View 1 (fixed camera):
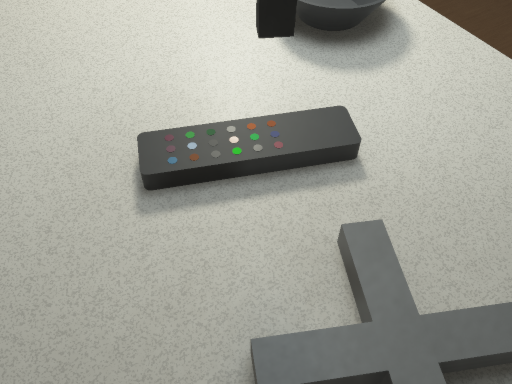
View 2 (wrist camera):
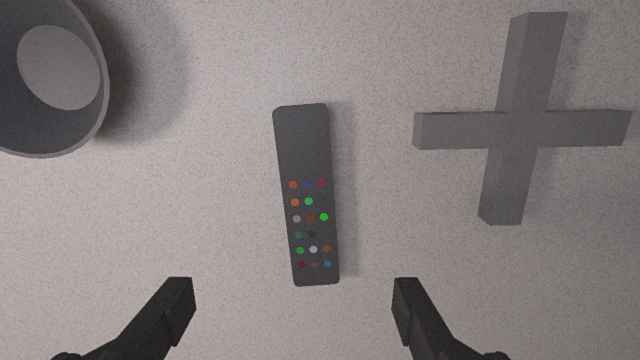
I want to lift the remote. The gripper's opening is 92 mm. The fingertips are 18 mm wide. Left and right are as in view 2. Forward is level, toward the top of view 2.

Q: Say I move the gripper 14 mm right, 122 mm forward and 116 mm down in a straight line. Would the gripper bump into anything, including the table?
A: No
